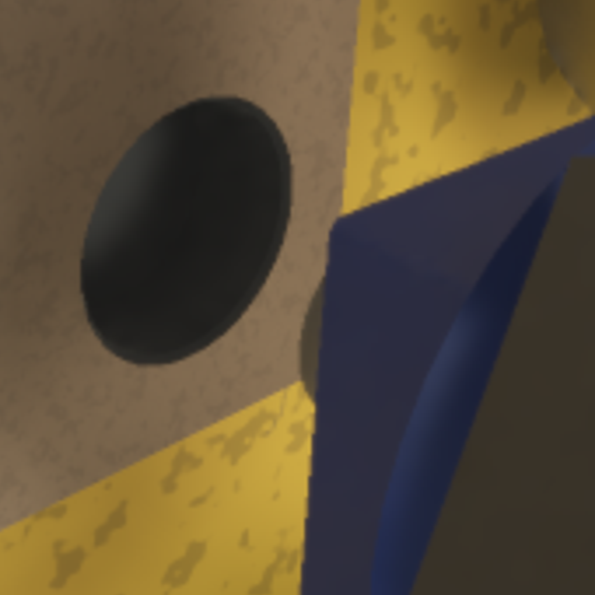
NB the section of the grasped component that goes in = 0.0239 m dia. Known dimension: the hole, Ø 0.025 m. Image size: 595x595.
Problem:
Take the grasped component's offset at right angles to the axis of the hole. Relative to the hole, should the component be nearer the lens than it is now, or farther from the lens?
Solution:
Nearer

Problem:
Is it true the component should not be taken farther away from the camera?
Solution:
Yes

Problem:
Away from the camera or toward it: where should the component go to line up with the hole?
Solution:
Toward it
